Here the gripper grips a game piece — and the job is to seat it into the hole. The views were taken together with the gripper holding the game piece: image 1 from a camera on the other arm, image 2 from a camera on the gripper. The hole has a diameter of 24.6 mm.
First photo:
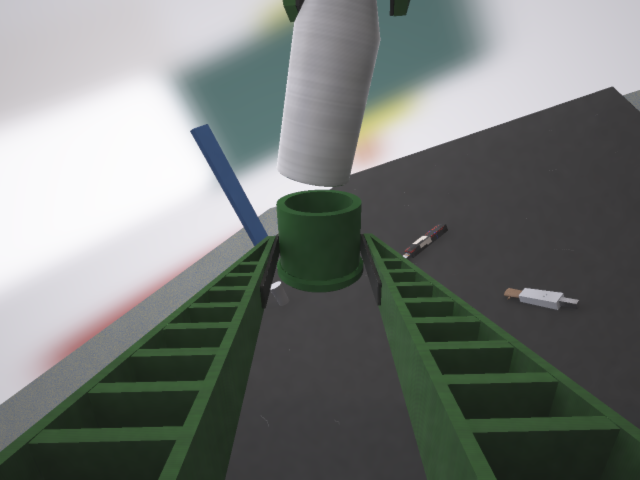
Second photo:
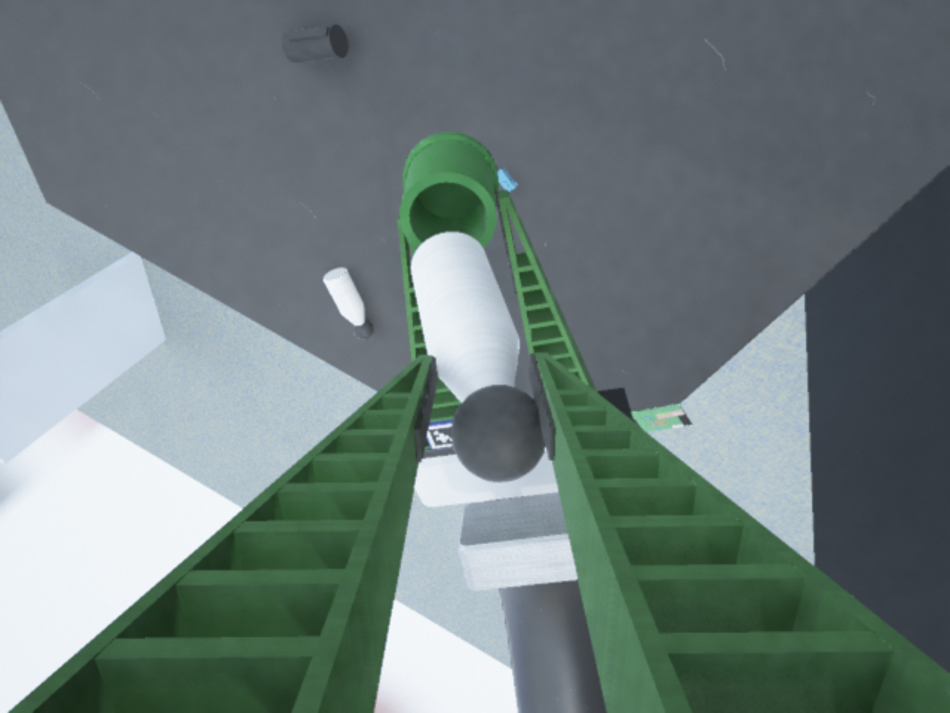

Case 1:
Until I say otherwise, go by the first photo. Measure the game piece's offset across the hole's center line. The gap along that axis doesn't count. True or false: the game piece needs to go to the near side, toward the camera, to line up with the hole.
False
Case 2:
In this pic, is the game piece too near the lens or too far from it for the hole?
Too near
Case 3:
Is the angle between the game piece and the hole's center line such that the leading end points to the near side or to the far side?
far side
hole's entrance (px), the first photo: [318, 201]
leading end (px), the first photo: [312, 174]
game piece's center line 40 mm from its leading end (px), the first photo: [337, 31]
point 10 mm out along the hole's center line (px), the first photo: [318, 173]
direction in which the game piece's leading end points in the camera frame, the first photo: [-0.18, 0.88, 0.44]
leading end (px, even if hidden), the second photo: [449, 265]
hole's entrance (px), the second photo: [448, 219]
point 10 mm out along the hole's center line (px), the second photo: [447, 236]
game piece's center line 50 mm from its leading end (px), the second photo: [483, 380]
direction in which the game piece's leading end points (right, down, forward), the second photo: [-0.20, -0.68, 0.70]
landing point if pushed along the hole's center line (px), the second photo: [450, 244]
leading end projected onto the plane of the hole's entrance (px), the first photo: [314, 209]
